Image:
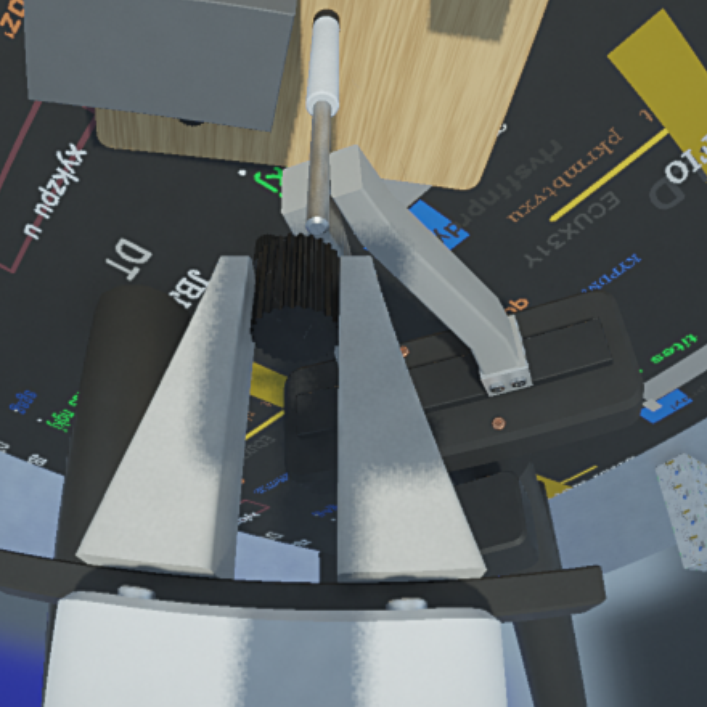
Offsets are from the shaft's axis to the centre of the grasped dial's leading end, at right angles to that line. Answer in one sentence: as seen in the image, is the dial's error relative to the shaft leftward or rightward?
Its error is leftward.
